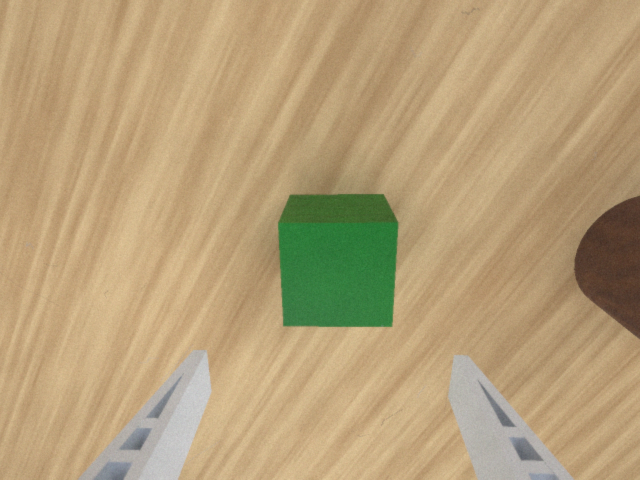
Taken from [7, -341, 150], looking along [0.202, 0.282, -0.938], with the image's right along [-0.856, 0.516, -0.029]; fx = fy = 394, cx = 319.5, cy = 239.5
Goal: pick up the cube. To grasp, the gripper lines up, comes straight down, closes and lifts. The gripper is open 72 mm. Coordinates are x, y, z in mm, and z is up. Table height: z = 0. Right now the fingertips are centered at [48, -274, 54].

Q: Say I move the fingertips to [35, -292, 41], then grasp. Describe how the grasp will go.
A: The fingers miss it, and close on air.

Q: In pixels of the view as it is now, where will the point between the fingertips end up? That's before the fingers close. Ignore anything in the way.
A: [335, 288]

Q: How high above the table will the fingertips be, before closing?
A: 41 mm

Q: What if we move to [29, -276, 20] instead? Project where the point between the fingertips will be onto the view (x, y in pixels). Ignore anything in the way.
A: [370, 287]
